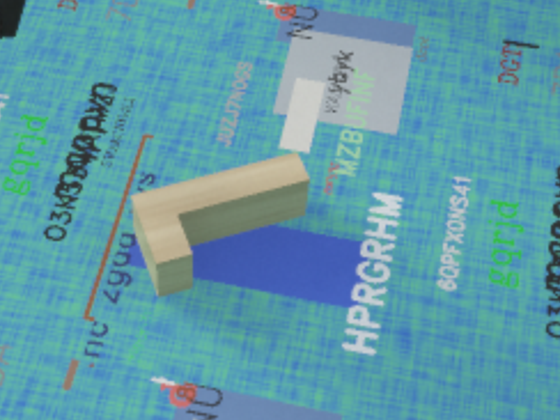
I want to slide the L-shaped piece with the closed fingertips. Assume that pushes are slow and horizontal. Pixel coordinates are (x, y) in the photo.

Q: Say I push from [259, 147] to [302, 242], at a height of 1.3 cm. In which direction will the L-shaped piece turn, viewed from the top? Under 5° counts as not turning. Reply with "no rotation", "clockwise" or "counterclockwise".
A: clockwise

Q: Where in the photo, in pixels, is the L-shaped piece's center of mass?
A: [209, 216]
